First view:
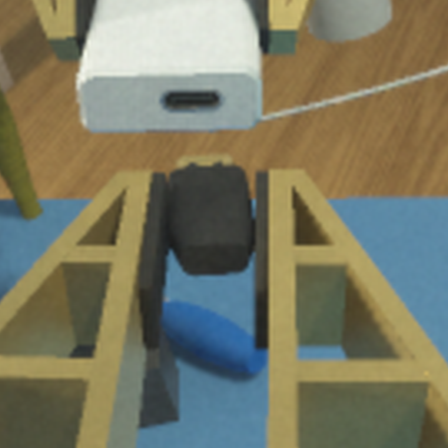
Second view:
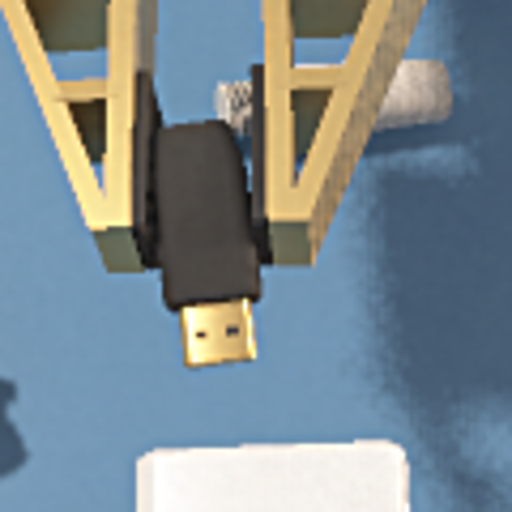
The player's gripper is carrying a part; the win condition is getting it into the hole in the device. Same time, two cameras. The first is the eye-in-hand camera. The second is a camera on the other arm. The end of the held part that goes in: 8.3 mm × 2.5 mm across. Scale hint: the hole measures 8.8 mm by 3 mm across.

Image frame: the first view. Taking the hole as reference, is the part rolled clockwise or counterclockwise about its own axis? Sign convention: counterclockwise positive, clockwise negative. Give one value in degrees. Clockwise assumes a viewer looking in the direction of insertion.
0
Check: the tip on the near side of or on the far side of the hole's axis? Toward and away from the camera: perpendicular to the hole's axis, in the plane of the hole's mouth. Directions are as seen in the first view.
Far side
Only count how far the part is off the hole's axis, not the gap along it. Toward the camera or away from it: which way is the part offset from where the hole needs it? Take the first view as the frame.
Away
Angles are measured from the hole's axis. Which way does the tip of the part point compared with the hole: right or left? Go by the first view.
Left
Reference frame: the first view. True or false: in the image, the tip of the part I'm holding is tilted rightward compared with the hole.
False
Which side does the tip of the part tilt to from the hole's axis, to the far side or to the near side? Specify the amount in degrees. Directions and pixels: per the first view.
10° to the far side
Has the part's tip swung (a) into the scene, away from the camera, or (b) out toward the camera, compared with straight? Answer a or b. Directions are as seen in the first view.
a
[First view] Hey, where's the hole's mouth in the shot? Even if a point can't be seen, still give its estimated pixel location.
(191, 100)
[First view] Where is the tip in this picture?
(204, 162)
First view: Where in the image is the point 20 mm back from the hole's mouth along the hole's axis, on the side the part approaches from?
(187, 175)
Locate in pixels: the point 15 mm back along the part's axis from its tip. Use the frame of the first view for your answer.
(209, 209)
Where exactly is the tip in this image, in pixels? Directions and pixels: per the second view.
(220, 363)
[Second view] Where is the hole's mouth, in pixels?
(239, 459)
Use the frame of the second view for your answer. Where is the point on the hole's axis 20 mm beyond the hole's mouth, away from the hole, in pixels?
(235, 290)
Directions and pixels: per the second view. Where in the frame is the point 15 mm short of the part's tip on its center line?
(206, 237)
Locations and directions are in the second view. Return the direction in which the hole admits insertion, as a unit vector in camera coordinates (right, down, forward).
[0.00, 0.98, -0.21]
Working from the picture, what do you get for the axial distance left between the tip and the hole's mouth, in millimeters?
12.4
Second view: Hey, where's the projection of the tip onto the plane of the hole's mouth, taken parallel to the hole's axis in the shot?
(222, 468)
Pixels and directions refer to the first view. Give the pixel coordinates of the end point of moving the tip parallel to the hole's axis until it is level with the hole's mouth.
(206, 117)
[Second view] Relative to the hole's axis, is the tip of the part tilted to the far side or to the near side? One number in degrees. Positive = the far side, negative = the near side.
10
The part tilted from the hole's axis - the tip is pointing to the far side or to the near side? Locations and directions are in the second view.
Far side
